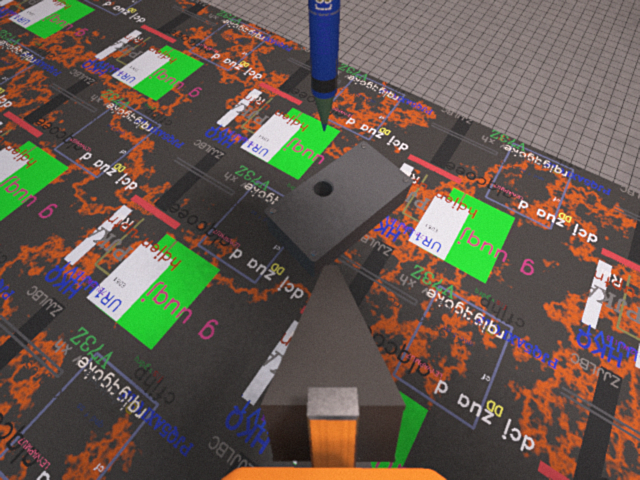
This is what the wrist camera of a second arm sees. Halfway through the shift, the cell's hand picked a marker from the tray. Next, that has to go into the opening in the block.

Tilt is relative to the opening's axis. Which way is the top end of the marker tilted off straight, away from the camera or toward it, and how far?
Away from the camera, 3 degrees

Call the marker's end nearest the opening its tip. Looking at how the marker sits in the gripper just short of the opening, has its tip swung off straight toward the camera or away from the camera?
Its tip has swung 3° toward the camera.

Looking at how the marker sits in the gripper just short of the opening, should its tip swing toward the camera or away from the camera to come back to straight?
Its tip should swing 3° away from the camera.

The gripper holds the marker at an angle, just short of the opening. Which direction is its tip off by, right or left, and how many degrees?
Right, 2 degrees

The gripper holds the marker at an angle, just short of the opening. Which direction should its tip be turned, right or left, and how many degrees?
Left, 2 degrees

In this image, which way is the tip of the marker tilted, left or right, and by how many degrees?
Right, 2 degrees
